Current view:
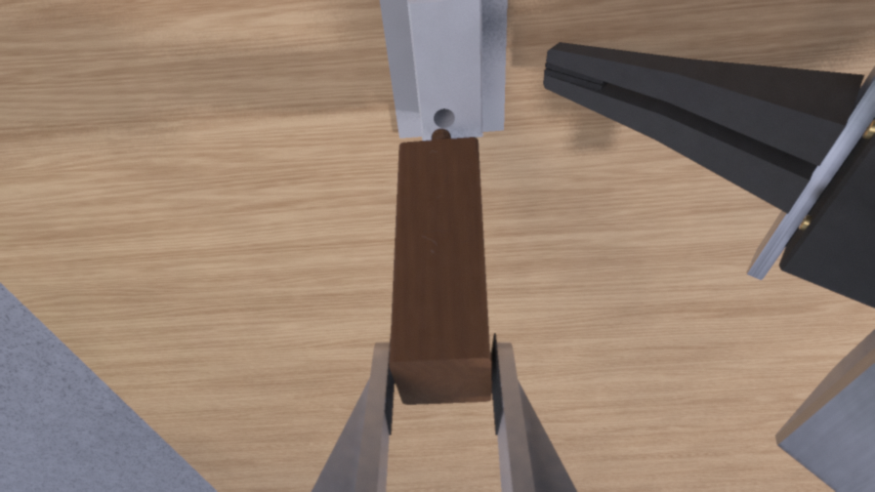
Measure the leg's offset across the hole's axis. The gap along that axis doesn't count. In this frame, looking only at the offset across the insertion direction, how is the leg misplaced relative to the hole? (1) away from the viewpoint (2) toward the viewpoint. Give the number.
1

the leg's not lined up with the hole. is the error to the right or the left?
to the left

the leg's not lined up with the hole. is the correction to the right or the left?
to the right

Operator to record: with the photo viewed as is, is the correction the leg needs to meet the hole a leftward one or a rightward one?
Rightward

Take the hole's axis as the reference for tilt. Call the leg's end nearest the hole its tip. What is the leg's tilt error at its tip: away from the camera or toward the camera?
The tip is off by 4° toward the camera.

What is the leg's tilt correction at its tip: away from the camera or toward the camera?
The tip needs 4° away from the camera.

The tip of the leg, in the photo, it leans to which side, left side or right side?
right

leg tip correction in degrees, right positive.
-2

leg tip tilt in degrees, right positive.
2
